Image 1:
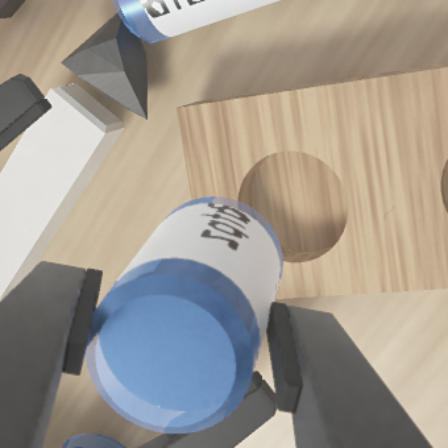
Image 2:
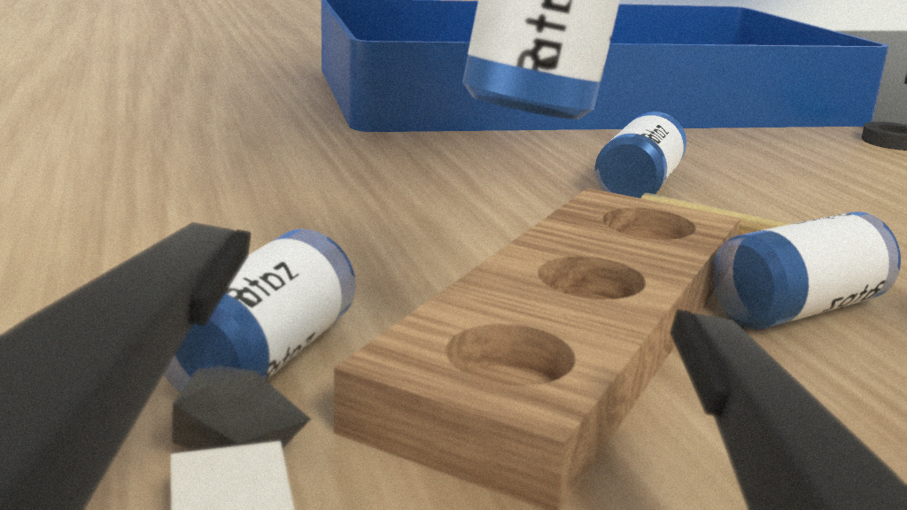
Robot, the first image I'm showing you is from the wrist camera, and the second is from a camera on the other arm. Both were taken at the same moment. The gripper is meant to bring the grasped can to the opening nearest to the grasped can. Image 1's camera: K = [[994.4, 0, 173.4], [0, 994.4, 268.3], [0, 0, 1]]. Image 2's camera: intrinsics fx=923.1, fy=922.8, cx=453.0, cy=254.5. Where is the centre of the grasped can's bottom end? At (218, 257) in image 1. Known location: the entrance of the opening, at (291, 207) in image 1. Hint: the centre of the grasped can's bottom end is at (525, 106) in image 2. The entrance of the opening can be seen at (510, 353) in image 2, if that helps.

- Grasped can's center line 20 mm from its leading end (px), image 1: (197, 297)
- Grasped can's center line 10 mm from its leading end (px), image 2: (538, 46)
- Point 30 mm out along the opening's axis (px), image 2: (522, 199)
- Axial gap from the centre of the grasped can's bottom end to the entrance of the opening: 0.0460 m
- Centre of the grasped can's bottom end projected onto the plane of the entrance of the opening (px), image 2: (506, 350)
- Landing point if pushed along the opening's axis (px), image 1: (293, 202)

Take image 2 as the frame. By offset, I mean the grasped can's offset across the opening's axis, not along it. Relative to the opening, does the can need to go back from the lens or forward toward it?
Forward toward the lens, 0.8 mm.

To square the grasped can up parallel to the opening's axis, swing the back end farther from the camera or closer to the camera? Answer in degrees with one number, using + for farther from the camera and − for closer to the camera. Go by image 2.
-8.2

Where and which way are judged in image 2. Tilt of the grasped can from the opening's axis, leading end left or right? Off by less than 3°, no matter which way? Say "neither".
Left

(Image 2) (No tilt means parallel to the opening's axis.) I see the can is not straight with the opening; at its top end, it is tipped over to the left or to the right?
It is tipped to the right.
